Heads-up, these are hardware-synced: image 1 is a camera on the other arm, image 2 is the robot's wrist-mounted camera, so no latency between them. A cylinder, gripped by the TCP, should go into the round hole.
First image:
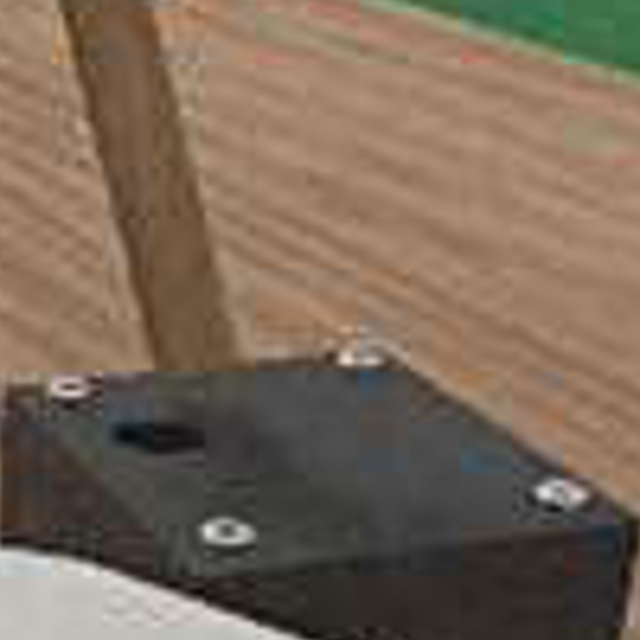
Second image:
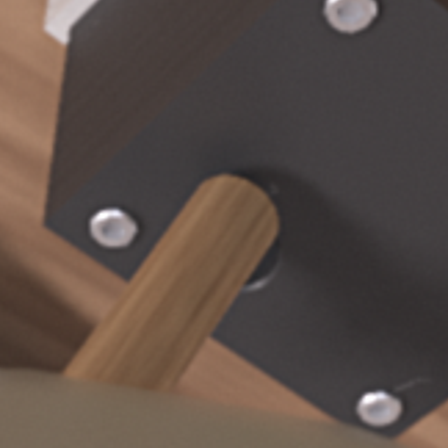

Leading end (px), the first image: x=200, y=375
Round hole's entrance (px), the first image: x=158, y=435
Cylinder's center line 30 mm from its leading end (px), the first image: x=130, y=103
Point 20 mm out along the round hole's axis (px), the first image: x=173, y=253
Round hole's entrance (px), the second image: x=234, y=255
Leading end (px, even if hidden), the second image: x=238, y=211
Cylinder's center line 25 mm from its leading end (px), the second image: x=137, y=354
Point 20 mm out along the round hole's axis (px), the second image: x=230, y=383
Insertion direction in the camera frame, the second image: [0.09, -0.70, 0.71]
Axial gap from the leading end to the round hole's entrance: 3.9 mm
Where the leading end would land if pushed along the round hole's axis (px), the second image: x=238, y=187
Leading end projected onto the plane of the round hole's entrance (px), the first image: x=196, y=409
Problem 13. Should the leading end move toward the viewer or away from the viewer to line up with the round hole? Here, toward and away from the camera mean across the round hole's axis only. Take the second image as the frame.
Away
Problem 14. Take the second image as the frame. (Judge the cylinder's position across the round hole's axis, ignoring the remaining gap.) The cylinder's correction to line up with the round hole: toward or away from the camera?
Away
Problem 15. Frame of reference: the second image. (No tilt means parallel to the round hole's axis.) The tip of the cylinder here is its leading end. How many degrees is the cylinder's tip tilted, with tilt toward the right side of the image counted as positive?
21°
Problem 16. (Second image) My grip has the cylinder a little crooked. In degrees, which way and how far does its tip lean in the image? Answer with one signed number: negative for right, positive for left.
-21°
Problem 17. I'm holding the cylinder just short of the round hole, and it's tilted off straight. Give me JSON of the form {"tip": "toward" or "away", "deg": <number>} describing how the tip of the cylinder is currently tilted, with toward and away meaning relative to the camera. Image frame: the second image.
{"tip": "away", "deg": 2}
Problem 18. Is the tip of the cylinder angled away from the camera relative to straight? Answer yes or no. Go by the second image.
yes
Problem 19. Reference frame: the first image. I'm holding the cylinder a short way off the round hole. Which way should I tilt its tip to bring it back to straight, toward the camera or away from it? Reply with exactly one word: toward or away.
away
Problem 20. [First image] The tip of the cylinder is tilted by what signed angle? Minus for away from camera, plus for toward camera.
+11°
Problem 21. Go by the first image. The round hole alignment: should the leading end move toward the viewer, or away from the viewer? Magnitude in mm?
Toward, 8.4 mm
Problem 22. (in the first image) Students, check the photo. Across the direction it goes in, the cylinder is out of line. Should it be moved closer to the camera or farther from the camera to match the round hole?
Closer
